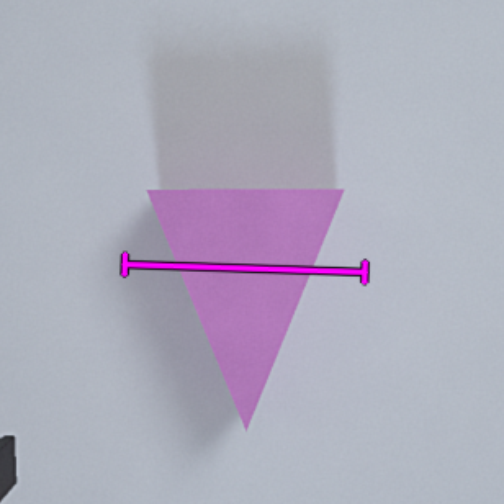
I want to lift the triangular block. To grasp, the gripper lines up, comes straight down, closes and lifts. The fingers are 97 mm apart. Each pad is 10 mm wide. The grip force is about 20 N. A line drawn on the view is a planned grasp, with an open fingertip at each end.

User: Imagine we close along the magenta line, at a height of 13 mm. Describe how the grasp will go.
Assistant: It's held firmly, and lifts cleanly.
